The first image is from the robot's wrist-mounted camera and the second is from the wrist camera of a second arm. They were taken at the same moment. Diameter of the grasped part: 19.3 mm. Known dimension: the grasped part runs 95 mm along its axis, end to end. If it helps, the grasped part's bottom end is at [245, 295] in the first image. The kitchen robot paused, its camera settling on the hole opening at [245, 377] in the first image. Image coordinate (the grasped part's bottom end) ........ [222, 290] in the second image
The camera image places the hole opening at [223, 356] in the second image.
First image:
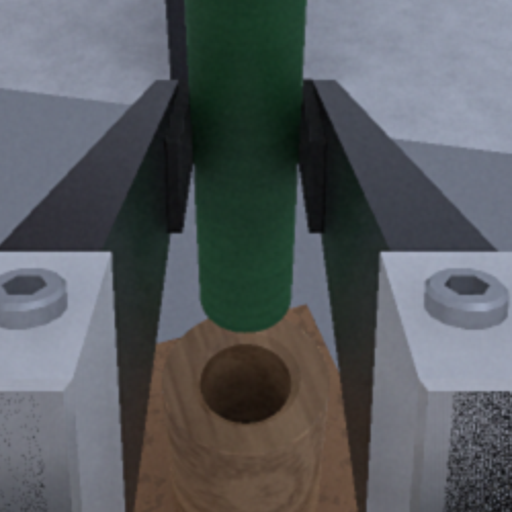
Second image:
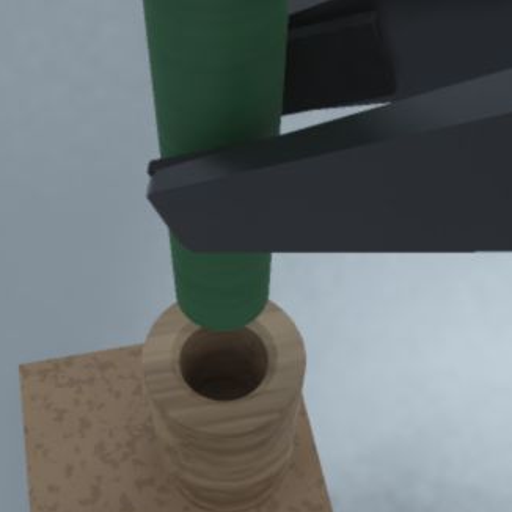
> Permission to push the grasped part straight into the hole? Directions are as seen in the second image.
Yes. It's lined up and straight, so push it straight in.
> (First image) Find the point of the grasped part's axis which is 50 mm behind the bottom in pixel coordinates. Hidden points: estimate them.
[245, 112]
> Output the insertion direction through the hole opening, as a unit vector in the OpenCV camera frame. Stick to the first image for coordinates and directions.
[0.00, 0.76, 0.65]
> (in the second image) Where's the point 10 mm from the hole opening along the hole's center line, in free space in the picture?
[223, 336]
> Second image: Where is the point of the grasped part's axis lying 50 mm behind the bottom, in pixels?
[218, 118]
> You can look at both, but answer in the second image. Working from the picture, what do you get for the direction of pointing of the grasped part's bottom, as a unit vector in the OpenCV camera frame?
[0.04, 0.49, 0.87]
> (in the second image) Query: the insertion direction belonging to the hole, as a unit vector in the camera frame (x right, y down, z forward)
[0.04, 0.49, 0.87]
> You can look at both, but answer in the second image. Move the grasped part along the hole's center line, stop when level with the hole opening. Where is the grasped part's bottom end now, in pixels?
[223, 356]
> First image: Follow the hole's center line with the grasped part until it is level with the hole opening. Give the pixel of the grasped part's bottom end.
[245, 377]
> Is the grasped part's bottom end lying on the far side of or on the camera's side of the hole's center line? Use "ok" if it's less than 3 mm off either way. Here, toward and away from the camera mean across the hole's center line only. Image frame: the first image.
ok
